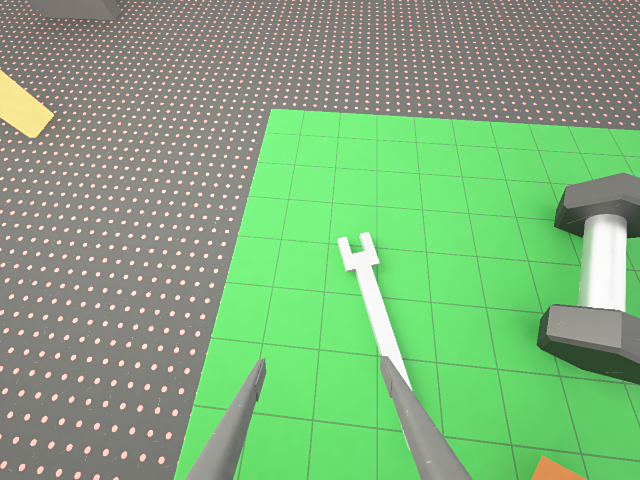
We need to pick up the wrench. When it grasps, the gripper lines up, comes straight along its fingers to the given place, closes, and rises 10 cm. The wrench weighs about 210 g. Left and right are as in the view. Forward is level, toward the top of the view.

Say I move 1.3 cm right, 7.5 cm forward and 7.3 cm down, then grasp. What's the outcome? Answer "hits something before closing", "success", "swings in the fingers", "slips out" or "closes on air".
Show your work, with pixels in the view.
Open fingertips: (304, 268) and (368, 266)
Their height above the table: 0.8 cm
Way in: a finger hits the wrench at (369, 272).
Answer: hits something before closing

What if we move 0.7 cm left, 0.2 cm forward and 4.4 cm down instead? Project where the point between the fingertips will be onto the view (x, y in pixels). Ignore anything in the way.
(313, 354)

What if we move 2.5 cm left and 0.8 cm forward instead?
(278, 346)

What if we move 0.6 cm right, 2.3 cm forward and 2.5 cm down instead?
(331, 320)

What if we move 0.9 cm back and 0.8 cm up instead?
(323, 384)

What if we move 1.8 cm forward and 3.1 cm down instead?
(322, 330)

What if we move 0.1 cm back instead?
(323, 364)

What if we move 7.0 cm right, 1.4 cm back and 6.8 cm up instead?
(612, 456)

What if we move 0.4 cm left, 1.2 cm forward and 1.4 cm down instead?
(316, 339)
